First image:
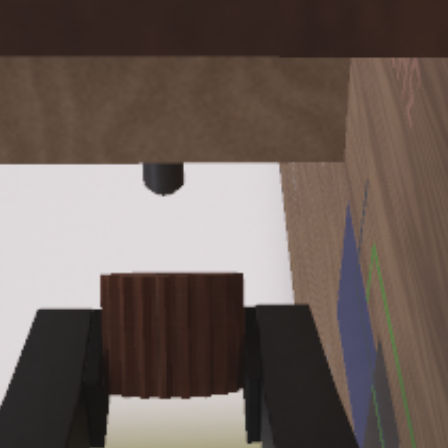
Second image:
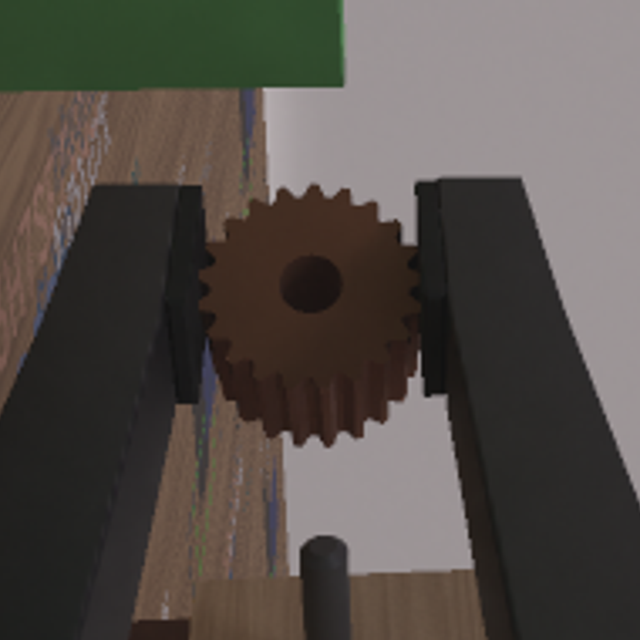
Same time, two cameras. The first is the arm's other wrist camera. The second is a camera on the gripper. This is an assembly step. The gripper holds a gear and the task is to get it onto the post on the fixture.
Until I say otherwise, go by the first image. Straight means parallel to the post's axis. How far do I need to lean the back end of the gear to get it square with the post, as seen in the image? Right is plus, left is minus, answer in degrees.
1.5°

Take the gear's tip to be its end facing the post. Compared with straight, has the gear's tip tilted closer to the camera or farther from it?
Farther from the camera.

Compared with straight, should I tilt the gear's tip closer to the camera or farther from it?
Closer to the camera.

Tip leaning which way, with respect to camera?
Away from the camera.

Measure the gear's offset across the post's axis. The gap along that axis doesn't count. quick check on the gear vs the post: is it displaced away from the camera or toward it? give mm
away from the camera, 11.0 mm

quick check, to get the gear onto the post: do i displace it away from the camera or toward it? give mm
toward the camera, 11.0 mm
